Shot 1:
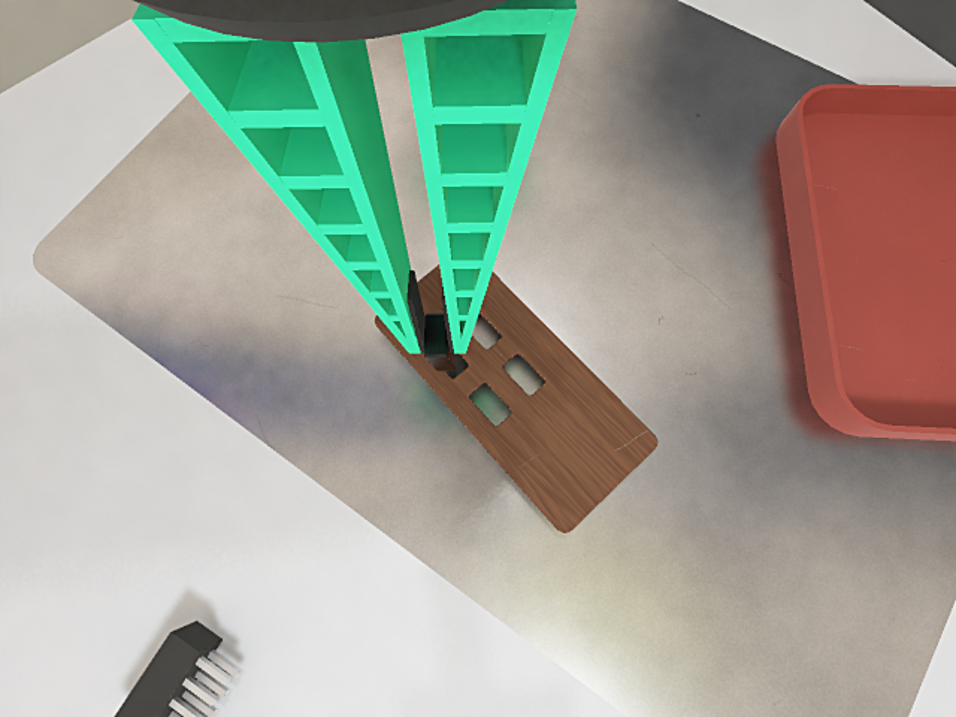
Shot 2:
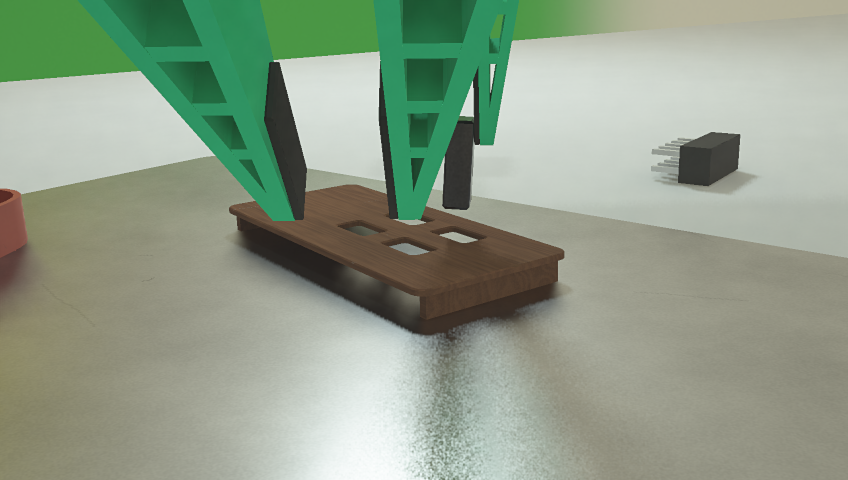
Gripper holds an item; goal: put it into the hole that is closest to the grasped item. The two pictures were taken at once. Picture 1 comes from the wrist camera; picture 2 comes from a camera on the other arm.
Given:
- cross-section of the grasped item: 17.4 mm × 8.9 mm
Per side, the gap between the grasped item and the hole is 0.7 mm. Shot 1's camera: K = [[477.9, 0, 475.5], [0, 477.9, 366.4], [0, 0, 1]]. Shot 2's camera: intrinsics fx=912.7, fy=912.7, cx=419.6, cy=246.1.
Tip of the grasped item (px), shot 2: (457, 205)
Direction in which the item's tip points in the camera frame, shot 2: [-0.04, 0.97, 0.23]
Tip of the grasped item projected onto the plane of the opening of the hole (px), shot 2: (457, 233)
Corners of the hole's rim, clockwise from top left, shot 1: (426, 349), (443, 335), (469, 364), (452, 379)
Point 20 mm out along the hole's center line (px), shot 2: (457, 176)
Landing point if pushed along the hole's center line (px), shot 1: (448, 357)
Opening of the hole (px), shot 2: (458, 234)
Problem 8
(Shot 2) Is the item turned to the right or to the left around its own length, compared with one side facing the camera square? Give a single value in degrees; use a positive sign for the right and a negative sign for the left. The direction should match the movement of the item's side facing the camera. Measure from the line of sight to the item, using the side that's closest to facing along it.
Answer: -3
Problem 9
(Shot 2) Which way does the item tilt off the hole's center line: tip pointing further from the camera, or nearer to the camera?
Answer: Nearer
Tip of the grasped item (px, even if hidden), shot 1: (446, 351)
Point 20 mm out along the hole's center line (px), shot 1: (444, 343)
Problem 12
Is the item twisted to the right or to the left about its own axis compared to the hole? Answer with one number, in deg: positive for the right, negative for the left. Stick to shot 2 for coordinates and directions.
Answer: -42
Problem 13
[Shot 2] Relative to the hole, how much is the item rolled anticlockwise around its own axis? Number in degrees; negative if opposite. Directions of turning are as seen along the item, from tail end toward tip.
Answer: -42
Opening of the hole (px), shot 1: (447, 357)
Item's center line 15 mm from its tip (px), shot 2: (459, 160)
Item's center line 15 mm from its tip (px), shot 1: (441, 343)
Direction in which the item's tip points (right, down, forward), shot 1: [0.08, 0.19, 0.98]
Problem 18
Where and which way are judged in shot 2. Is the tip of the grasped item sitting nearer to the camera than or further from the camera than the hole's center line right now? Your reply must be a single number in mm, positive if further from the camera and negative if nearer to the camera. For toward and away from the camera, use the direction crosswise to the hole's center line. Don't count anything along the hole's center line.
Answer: 0.3
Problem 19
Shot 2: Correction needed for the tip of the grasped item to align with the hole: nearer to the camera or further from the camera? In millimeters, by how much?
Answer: Nearer, 0.3 mm
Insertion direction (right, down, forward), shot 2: [0.03, 0.96, 0.29]
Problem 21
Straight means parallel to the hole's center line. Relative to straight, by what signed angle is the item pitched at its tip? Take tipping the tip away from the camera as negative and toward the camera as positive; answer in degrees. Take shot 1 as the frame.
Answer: -3°
